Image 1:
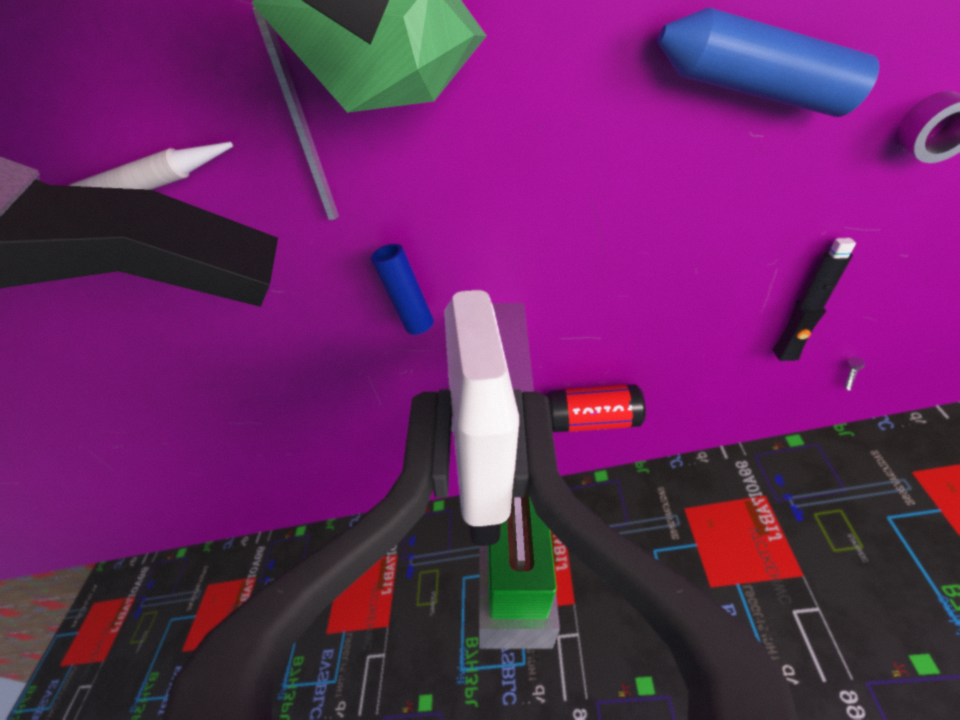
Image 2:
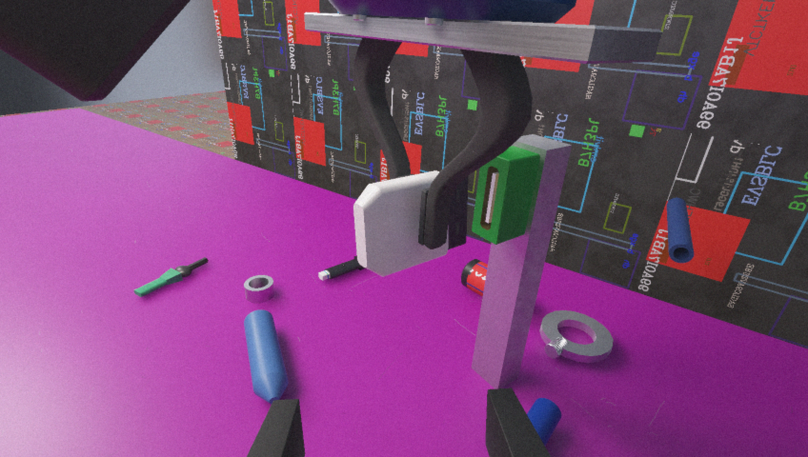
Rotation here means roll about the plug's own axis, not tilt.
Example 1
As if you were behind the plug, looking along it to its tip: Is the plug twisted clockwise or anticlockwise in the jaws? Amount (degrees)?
7° anticlockwise
